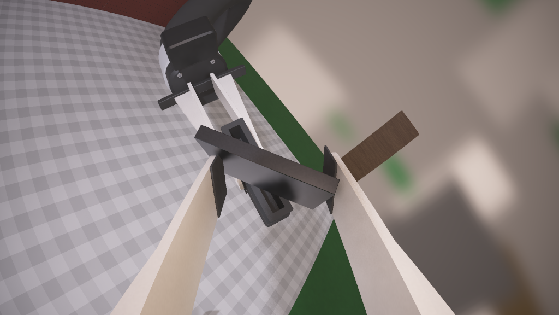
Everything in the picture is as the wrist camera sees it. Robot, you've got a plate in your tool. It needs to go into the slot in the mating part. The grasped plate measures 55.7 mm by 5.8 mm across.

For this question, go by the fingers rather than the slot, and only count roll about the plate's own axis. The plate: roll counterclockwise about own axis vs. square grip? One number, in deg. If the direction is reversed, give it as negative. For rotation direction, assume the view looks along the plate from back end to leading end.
-24.3
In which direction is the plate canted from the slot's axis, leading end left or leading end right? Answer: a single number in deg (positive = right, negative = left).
5.1
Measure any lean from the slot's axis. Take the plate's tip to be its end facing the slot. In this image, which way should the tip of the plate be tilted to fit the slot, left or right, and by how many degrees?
Left, 5.1 degrees
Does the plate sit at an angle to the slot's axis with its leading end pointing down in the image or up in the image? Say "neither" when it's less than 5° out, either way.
neither
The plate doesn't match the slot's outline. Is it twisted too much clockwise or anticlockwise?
anticlockwise
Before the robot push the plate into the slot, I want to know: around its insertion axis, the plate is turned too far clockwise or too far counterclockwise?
Too far counterclockwise
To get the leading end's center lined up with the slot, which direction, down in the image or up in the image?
Up
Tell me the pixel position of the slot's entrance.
[255, 166]
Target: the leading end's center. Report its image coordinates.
[268, 186]
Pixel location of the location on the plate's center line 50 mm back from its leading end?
[264, 160]
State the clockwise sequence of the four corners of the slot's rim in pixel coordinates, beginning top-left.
[228, 129], [239, 124], [284, 206], [273, 213]
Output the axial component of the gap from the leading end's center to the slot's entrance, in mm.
2.2 mm
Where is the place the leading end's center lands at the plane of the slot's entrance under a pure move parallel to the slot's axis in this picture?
[268, 187]
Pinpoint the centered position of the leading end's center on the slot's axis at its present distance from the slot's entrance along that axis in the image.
[255, 165]
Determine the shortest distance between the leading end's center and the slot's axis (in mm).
14.3 mm
